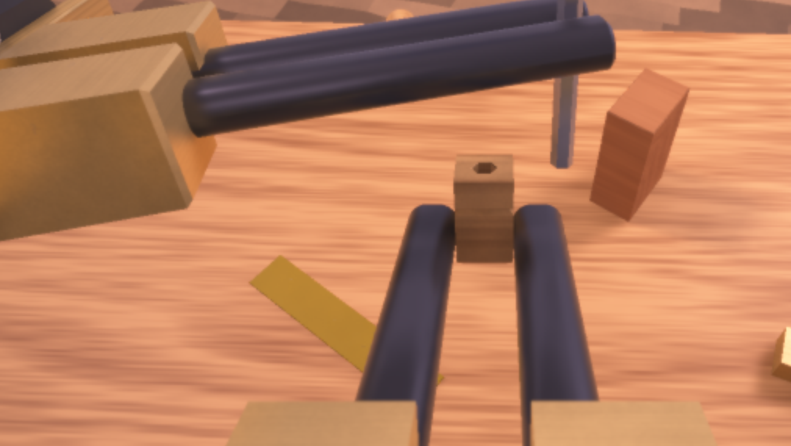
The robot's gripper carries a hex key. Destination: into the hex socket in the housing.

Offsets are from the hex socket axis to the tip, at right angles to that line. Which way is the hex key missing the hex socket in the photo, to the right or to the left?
It's missing it to the right.
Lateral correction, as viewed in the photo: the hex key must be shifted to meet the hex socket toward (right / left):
Left
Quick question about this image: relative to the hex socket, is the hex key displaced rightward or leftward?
It's displaced rightward.
